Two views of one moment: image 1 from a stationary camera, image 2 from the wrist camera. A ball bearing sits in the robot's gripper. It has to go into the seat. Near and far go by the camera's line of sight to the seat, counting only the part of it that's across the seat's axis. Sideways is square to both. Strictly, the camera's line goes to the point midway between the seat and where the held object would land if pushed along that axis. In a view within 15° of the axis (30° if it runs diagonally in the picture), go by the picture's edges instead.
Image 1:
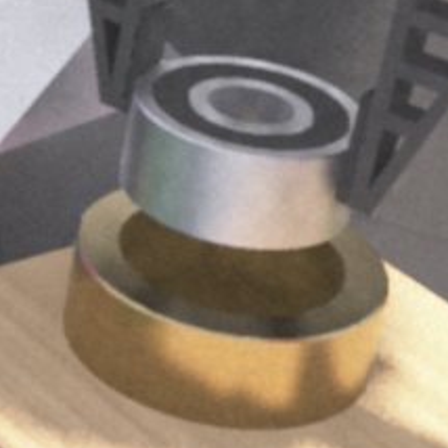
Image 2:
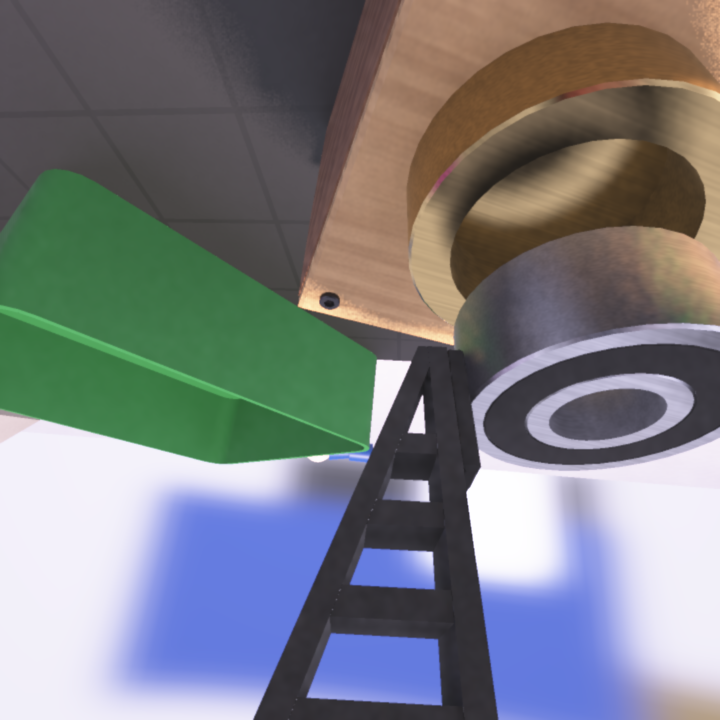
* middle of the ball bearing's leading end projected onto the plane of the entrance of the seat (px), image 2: (558, 265)
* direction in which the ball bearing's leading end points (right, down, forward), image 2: [0.05, -0.80, 0.59]
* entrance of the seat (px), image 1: (231, 254)
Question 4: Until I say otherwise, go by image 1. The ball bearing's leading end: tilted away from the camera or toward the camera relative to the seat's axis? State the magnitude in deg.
2° toward
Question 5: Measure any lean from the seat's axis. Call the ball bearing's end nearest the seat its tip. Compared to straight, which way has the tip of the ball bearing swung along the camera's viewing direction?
Toward the camera
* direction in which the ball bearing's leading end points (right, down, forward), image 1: [-0.09, 0.90, 0.43]
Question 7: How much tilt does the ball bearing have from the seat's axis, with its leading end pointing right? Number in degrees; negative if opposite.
-1
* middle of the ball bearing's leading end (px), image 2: (576, 326)
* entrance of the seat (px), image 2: (567, 250)
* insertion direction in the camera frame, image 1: [-0.07, 0.89, 0.45]
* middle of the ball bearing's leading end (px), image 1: (233, 192)
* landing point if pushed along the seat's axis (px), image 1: (220, 261)
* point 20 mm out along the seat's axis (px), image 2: (608, 376)
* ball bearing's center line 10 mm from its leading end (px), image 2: (598, 394)
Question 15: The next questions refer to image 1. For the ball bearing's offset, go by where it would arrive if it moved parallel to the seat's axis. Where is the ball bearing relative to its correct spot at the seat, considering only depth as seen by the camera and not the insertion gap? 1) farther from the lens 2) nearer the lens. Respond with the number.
2
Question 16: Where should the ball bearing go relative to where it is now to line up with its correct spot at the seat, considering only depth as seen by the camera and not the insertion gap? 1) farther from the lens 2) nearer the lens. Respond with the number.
1
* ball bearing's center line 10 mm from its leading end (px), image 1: (246, 124)
